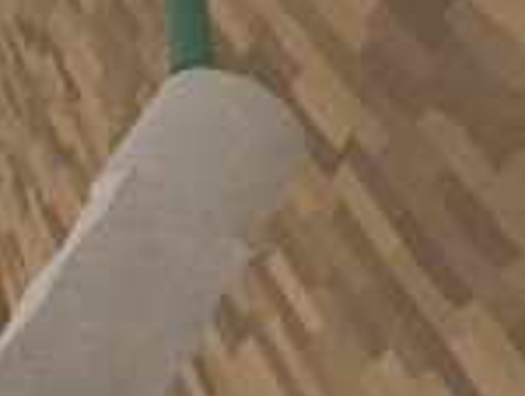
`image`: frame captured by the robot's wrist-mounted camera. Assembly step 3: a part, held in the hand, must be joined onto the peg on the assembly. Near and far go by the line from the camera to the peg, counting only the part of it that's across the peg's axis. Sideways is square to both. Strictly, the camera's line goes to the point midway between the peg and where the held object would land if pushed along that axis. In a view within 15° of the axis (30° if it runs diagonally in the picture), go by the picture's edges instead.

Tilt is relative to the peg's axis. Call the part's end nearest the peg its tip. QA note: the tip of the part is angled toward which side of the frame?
Right
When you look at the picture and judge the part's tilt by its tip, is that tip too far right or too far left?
The tip is too far right.
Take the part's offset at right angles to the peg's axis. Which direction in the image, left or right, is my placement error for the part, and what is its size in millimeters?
Right, 3.3 mm
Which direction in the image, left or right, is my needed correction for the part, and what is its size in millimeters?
Left, 3.3 mm
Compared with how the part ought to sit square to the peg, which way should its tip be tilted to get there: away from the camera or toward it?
Toward it
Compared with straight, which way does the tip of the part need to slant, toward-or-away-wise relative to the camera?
Toward the camera
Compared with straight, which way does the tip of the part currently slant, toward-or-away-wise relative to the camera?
Away from the camera
